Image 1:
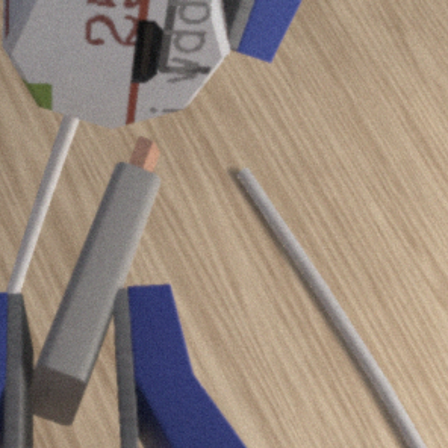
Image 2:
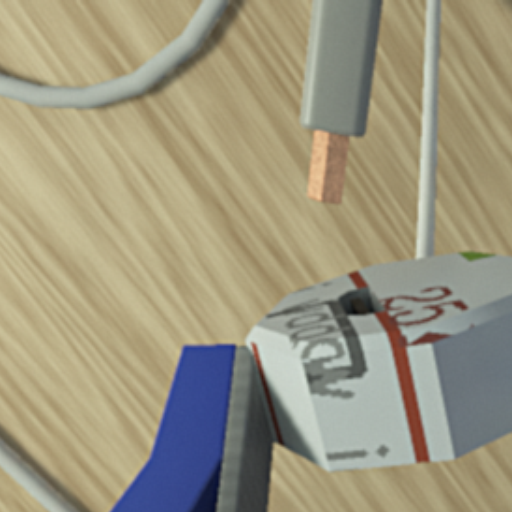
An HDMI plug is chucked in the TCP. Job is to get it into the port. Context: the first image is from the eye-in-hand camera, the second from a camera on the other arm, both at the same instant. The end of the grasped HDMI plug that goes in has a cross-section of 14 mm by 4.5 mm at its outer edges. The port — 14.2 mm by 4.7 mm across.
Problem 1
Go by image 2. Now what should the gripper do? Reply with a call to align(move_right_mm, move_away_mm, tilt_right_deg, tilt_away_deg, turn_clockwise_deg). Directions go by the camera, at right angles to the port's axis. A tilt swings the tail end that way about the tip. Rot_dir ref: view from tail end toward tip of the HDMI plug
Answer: align(1.4, -15.5, -20, 0, -7)
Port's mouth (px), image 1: (147, 53)
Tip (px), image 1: (142, 164)
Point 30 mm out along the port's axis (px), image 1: (159, 190)
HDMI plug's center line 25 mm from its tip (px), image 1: (103, 268)
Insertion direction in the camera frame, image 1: [-0.05, -0.90, 0.43]
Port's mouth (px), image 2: (359, 302)
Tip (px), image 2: (324, 195)
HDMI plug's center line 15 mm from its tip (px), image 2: (338, 80)
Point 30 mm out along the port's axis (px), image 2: (303, 54)
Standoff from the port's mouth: 12 mm
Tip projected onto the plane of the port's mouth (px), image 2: (343, 277)
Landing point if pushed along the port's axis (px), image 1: (139, 116)
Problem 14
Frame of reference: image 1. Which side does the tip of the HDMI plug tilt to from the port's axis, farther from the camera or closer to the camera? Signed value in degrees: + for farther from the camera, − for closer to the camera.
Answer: 5
